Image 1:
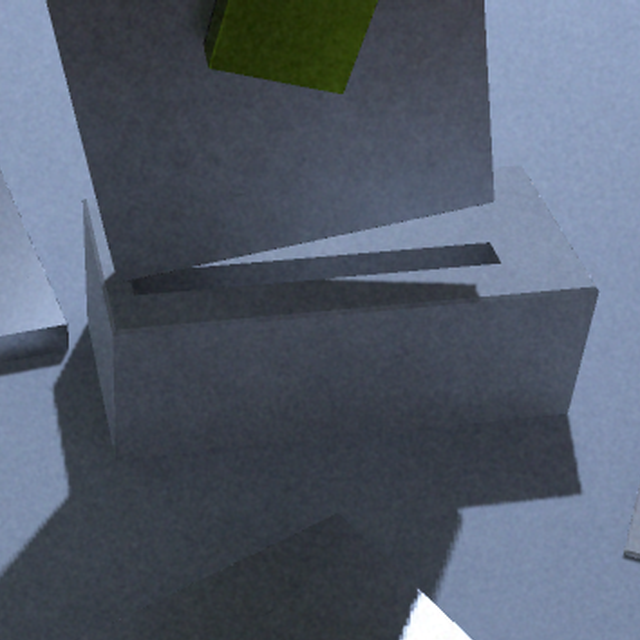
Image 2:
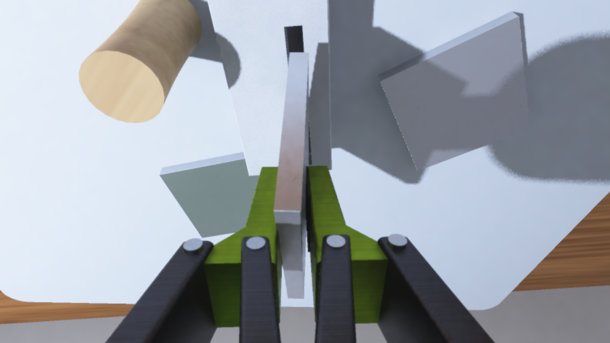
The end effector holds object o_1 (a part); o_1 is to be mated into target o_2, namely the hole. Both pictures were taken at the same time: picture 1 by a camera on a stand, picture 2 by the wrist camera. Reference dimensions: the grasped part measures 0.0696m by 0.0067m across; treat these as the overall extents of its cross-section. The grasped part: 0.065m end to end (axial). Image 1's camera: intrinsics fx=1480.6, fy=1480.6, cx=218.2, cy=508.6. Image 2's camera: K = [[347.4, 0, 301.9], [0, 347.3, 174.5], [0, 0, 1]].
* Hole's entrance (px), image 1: [317, 268]
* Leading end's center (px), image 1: [302, 233]
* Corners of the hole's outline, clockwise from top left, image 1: [128, 273], [490, 242], [501, 263], [134, 295]
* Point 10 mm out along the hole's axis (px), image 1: [321, 222]
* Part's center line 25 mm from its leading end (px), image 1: [283, 109]
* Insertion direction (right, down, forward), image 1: [-0.03, 0.71, 0.70]
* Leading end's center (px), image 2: [300, 122]
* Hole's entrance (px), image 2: [300, 106]
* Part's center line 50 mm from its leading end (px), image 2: [295, 223]
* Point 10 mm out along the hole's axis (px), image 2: [300, 118]
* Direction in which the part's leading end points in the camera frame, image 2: [0.04, -0.80, 0.59]
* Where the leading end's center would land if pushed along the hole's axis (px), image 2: [300, 112]
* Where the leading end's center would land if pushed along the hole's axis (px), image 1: [299, 269]
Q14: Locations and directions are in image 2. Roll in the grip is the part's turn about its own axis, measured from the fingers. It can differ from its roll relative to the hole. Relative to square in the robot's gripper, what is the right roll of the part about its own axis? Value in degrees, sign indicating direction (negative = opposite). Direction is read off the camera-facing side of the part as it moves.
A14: -1
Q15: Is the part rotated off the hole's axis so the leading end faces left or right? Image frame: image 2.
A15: Right
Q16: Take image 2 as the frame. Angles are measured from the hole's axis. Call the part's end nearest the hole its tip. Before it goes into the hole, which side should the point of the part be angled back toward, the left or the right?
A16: It should be angled back toward the left.
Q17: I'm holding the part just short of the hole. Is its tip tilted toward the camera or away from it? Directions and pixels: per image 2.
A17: Toward the camera.
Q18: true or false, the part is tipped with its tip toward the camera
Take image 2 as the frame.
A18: true
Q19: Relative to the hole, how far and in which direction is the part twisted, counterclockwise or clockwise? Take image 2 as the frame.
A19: It's twisted 3° clockwise.
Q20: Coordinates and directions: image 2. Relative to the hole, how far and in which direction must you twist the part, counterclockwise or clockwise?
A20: Twist it 3° counterclockwise.
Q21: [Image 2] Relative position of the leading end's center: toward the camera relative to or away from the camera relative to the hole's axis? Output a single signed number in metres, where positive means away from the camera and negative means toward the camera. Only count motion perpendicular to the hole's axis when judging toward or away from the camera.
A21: +0.0033
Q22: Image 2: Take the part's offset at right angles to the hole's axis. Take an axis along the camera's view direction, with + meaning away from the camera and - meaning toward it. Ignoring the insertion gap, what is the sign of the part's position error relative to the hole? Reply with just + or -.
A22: +
